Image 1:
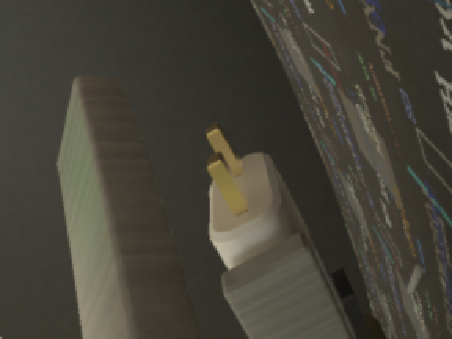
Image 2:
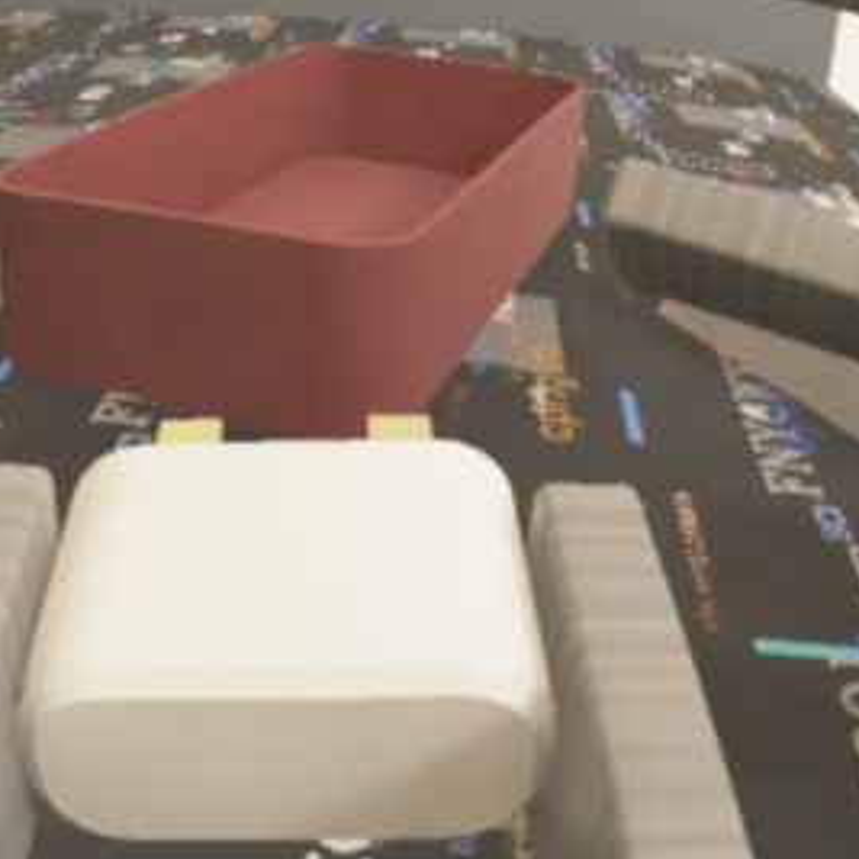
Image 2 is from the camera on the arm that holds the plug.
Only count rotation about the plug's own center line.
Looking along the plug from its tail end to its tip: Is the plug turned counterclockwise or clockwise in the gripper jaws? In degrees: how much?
counterclockwise, 4 degrees
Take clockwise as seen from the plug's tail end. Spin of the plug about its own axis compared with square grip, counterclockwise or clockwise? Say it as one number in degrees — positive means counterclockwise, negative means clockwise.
4
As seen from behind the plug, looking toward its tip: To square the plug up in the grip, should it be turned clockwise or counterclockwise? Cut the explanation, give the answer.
clockwise
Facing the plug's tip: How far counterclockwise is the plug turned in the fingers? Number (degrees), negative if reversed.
-4
